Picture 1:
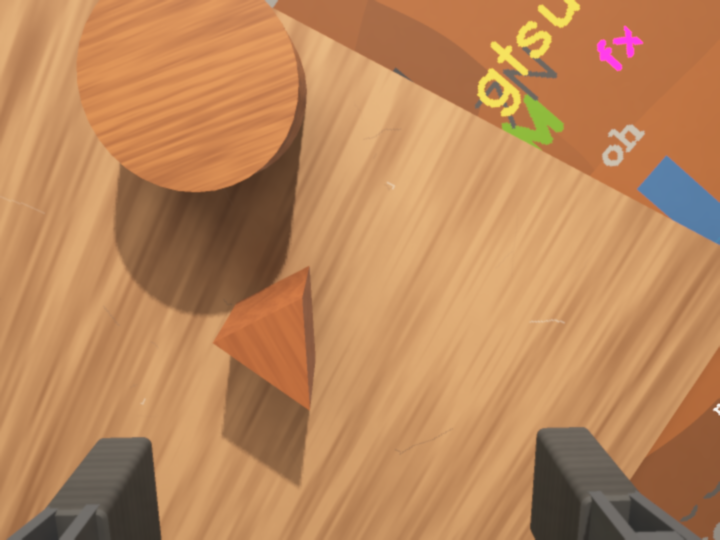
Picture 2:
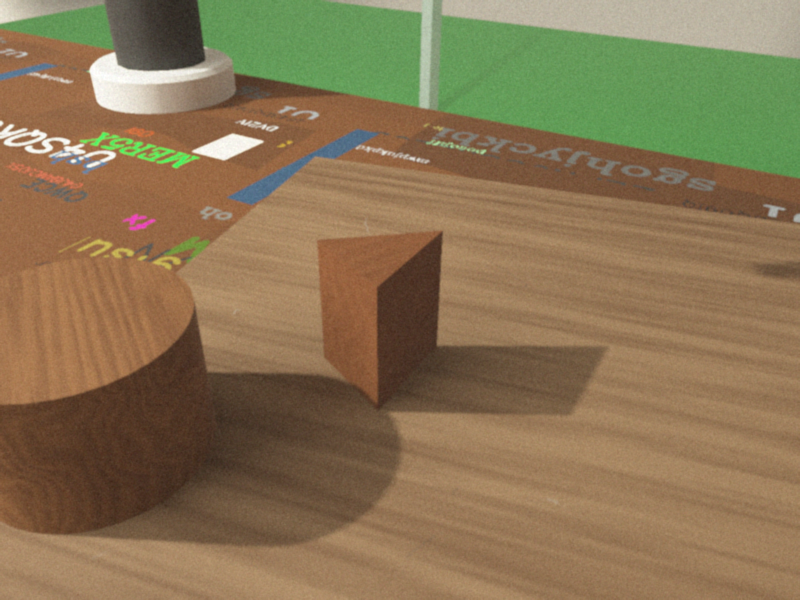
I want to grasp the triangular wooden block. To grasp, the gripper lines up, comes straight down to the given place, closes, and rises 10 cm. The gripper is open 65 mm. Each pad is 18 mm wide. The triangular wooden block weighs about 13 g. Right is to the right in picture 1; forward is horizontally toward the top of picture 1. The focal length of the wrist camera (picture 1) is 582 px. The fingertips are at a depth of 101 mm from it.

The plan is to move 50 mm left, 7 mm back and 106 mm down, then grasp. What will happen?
A finger hits the triangular wooden block on the way in.

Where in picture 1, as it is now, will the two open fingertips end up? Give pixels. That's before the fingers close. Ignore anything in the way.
(108, 326) and (295, 323)

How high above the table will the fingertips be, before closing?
15 mm
